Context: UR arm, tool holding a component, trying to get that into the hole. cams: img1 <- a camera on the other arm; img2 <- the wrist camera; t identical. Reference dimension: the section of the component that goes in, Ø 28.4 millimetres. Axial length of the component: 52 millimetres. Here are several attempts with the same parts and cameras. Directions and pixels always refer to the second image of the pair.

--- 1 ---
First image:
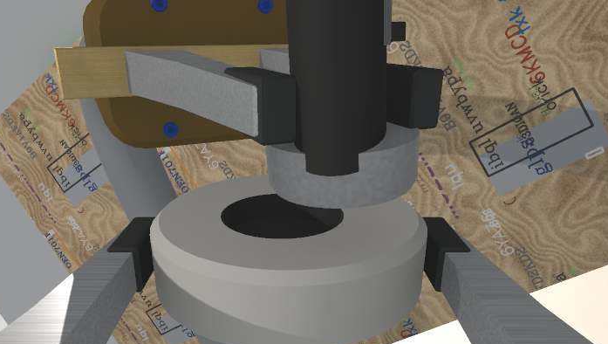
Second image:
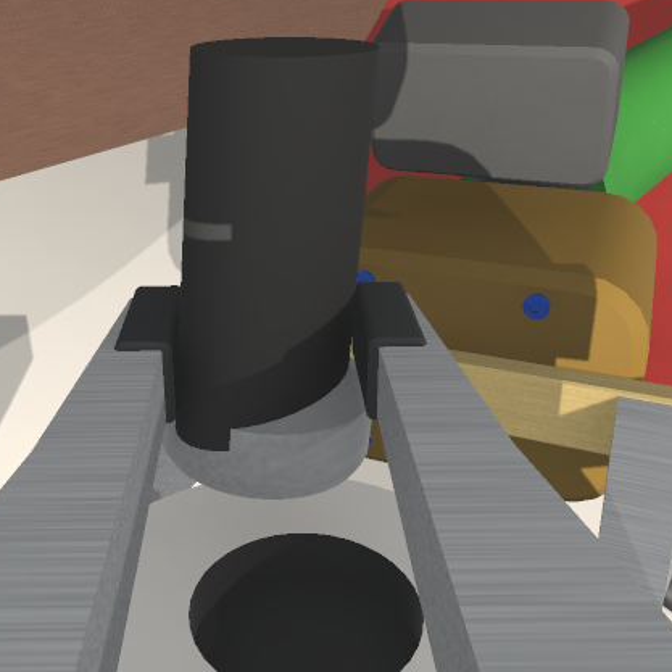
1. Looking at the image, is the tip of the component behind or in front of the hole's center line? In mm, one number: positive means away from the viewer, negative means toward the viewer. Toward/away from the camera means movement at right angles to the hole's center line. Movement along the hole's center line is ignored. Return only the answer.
+18
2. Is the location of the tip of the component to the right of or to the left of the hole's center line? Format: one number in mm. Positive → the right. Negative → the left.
-5
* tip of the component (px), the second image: (263, 440)

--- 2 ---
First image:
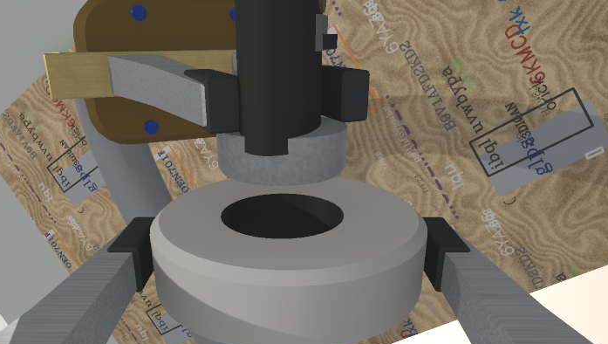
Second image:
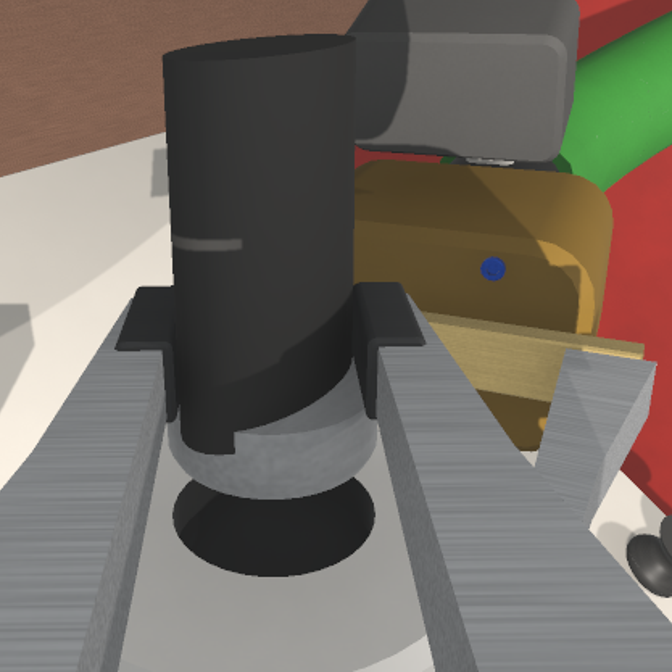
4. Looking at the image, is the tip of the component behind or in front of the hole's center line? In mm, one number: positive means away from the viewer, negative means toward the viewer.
0
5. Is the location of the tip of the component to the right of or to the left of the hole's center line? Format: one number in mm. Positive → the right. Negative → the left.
0
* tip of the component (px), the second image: (272, 440)

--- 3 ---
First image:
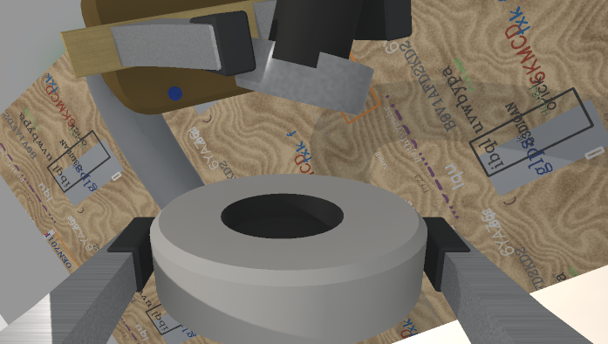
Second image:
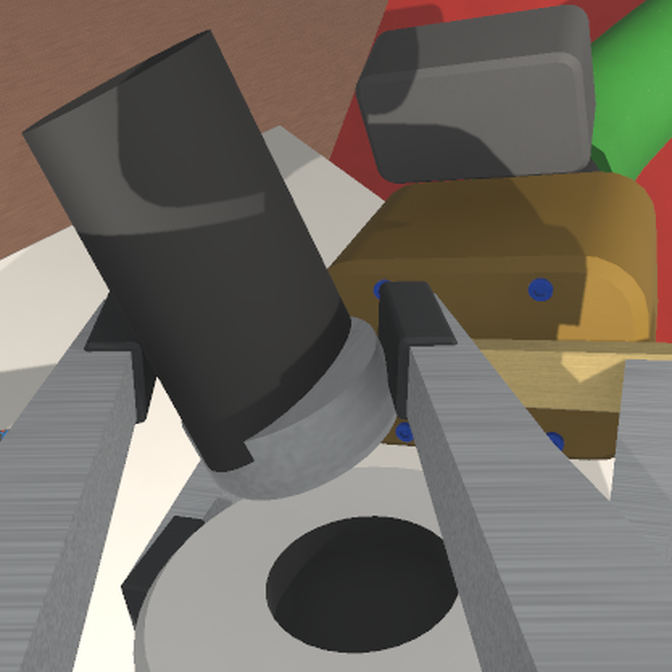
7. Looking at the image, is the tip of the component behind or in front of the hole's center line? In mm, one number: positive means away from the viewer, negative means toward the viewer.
0
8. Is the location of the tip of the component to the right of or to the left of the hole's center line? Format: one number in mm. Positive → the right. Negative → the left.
-4
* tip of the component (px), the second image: (306, 431)

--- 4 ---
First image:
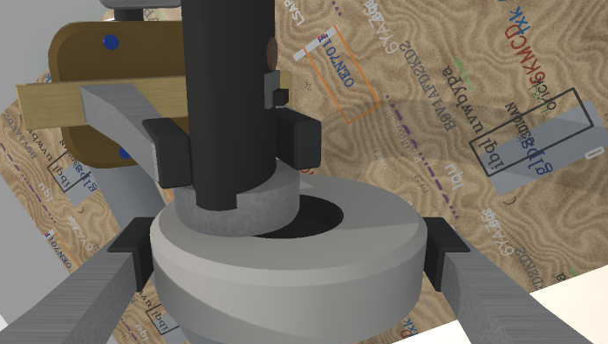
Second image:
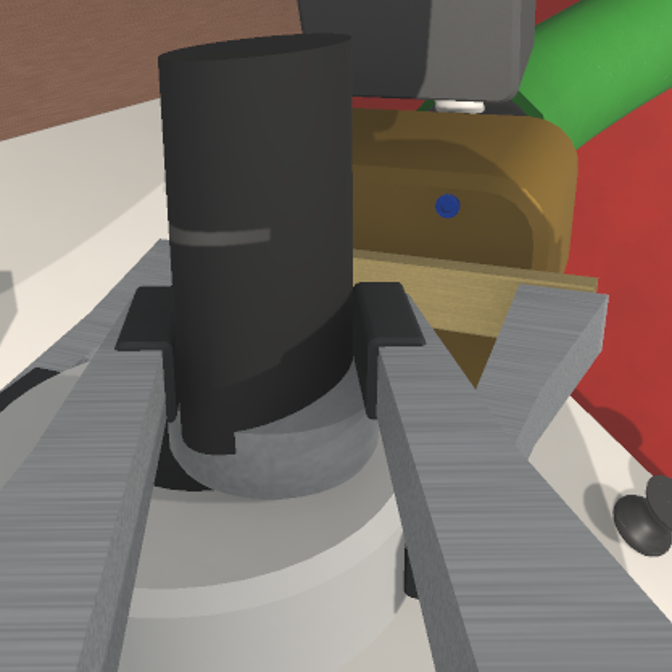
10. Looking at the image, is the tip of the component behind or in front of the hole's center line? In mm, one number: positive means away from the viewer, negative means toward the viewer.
-4
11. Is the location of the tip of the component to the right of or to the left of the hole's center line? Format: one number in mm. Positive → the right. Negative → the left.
+9
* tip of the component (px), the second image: (273, 440)

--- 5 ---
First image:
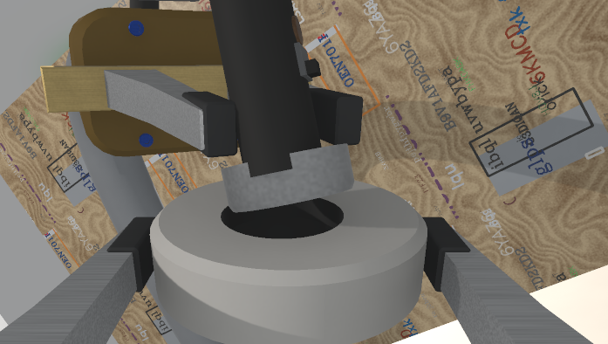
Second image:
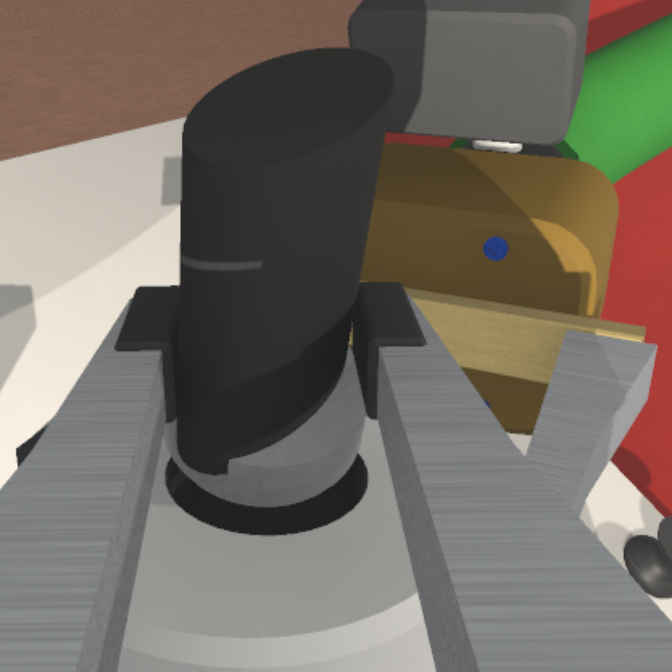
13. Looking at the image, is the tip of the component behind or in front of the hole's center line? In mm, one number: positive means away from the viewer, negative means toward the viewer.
+4
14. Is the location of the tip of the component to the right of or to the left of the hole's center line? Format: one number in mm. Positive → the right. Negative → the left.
-1
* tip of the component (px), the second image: (261, 427)
